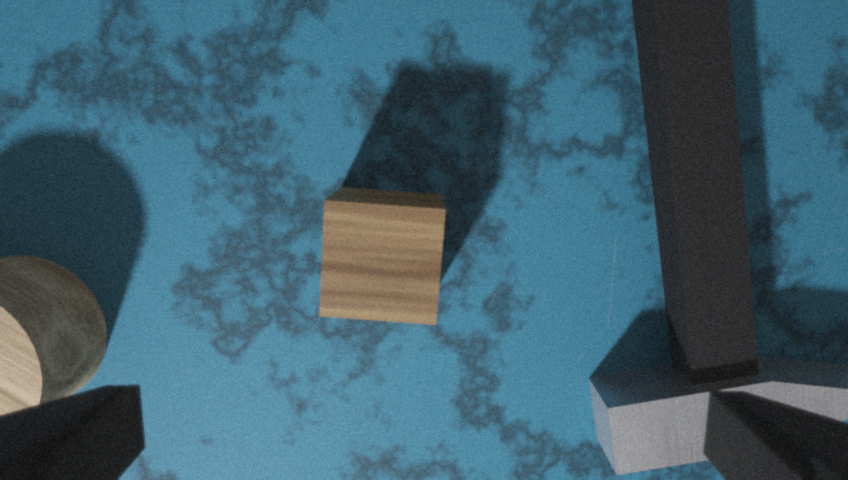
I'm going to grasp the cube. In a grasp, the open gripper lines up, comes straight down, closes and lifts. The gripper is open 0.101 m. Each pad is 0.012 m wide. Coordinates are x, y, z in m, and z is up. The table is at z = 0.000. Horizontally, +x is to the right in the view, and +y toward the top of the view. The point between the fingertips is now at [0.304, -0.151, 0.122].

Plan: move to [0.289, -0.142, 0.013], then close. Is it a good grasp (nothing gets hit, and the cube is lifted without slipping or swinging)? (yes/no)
yes

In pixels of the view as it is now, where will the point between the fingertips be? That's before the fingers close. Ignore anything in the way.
[382, 248]

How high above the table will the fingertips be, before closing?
0.013 m

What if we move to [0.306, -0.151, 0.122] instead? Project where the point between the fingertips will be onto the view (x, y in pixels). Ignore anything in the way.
[437, 418]

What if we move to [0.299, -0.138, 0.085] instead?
[403, 294]

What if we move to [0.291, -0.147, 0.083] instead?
[370, 327]

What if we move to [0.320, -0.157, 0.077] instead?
[487, 357]

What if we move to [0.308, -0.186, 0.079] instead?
[440, 465]

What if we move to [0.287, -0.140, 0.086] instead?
[351, 302]

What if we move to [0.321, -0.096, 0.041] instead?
[484, 112]
